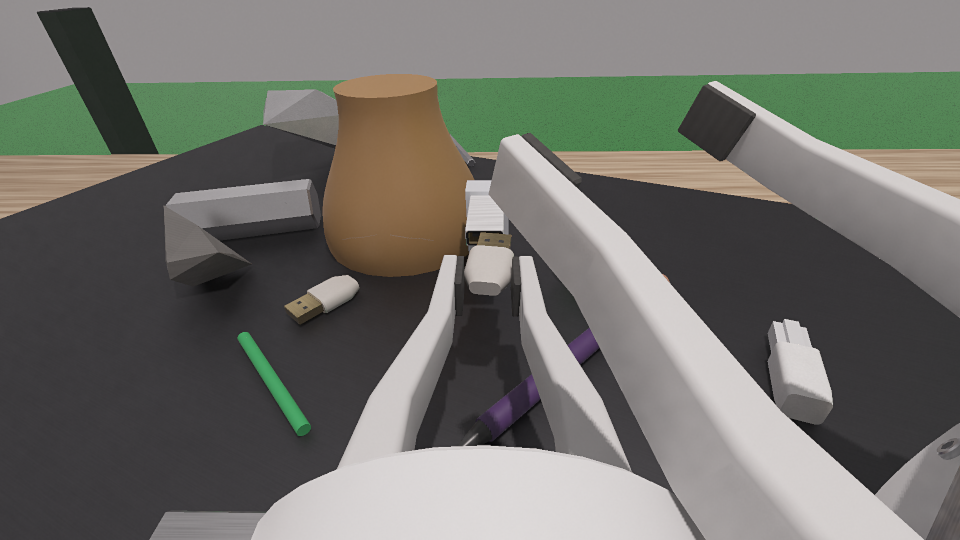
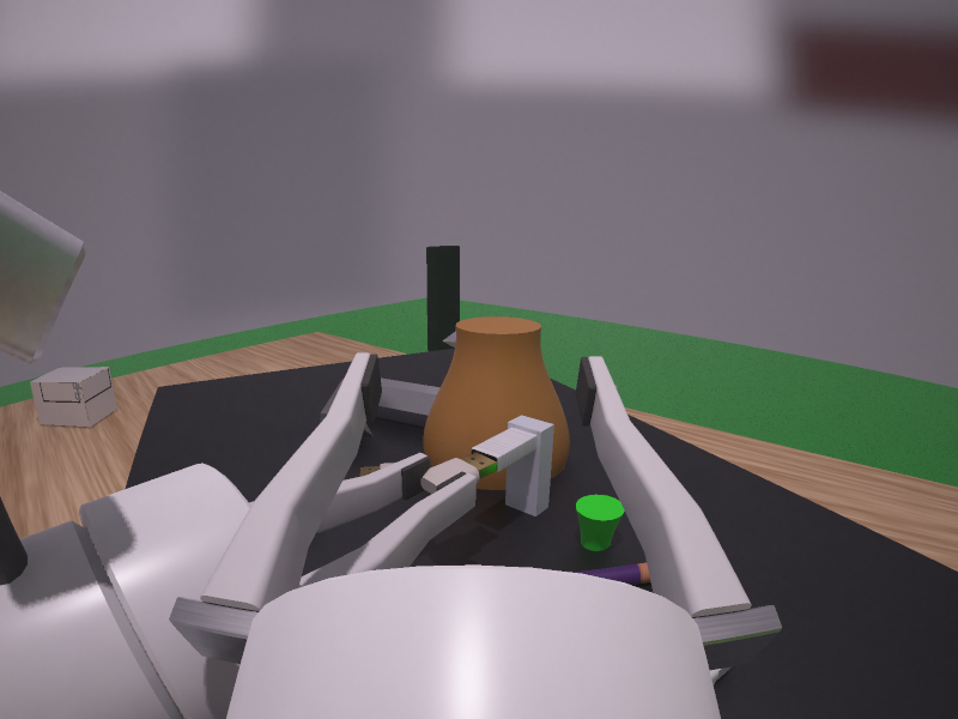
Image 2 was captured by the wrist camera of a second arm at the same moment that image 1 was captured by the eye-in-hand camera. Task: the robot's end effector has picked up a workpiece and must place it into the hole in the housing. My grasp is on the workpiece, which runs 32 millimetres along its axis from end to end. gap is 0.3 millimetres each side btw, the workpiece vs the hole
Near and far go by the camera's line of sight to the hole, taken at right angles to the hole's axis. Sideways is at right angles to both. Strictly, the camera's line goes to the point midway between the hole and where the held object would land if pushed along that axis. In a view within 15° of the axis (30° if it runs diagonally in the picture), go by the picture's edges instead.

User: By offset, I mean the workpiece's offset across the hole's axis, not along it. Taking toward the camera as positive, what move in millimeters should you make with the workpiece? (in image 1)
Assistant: -3 mm
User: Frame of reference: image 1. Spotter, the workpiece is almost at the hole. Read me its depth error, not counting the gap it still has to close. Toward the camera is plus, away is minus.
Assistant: +3 mm
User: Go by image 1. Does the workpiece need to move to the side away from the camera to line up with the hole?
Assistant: Yes
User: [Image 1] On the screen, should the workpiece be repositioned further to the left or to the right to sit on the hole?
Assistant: It should be repositioned further to the left.
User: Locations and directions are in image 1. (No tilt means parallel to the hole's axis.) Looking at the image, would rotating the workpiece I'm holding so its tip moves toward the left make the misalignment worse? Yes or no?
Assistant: No
